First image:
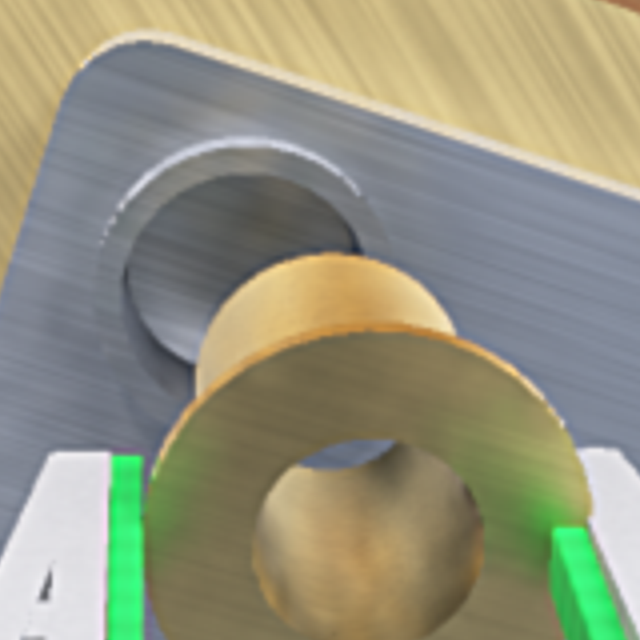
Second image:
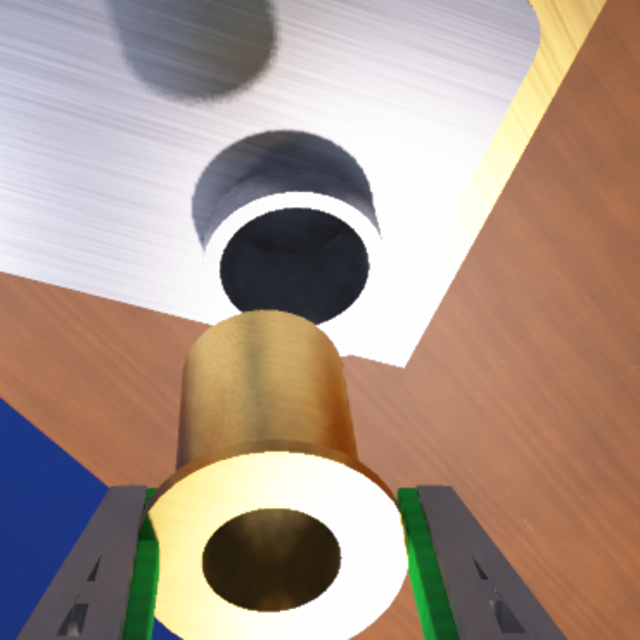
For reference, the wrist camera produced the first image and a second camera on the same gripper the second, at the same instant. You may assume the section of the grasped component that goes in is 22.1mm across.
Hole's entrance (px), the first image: [246, 298]
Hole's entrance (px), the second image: [294, 270]
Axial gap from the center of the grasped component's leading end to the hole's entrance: 27.5 mm
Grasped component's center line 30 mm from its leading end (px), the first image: [365, 531]
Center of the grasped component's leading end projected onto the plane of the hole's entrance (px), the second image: [258, 259]
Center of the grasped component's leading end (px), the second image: [263, 378]
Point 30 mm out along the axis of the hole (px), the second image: [306, 402]
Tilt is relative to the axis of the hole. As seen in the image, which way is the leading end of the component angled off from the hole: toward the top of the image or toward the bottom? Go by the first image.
top
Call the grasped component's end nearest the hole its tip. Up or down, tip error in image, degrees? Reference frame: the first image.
Up 6°
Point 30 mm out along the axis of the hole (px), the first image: [260, 366]
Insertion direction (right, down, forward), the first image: [-0.01, -0.19, 0.98]
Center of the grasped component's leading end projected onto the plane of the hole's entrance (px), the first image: [306, 319]
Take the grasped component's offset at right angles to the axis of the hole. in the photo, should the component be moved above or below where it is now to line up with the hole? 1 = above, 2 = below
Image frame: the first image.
1
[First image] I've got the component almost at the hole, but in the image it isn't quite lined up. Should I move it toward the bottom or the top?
top
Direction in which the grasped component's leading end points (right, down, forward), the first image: [-0.01, -0.30, 0.96]
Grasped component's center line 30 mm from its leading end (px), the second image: [271, 543]
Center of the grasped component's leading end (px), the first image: [329, 384]
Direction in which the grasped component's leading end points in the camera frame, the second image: [-0.05, -0.42, 0.91]
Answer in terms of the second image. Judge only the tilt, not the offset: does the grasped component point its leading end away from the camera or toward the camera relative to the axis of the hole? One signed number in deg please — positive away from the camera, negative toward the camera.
6
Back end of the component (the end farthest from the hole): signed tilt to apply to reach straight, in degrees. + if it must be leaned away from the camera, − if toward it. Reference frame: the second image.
6°
